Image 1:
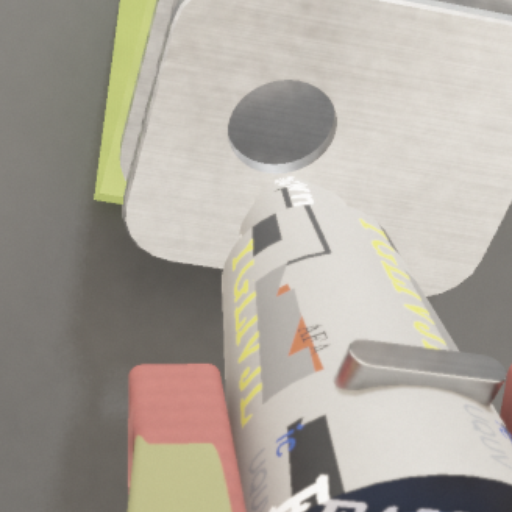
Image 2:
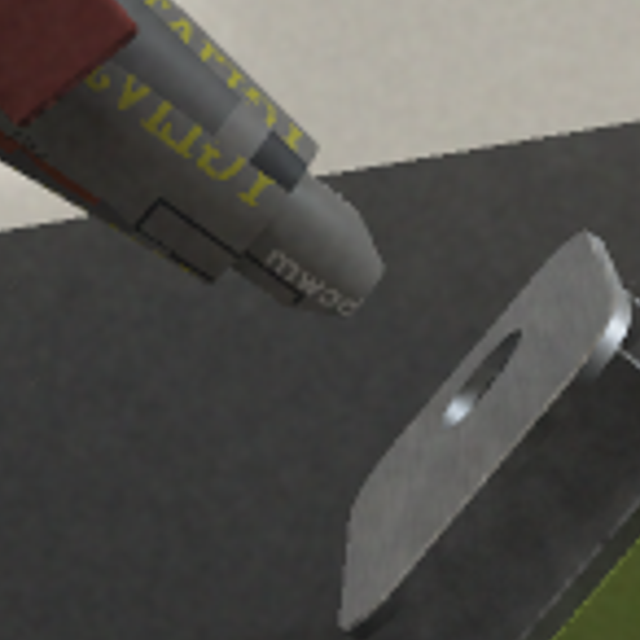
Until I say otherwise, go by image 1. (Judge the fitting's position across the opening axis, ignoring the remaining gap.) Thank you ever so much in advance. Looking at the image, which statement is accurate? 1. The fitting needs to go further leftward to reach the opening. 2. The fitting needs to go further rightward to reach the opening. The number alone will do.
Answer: 2
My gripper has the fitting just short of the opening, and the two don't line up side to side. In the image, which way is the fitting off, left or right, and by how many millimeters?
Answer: Left, 1.6 mm
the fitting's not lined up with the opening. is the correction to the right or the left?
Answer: to the right
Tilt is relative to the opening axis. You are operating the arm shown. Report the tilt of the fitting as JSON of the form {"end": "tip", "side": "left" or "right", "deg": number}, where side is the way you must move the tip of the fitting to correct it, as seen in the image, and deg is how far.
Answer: {"end": "tip", "side": "right", "deg": 2}
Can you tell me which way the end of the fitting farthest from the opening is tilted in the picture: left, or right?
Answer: Right
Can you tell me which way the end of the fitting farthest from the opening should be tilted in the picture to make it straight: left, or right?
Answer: Left
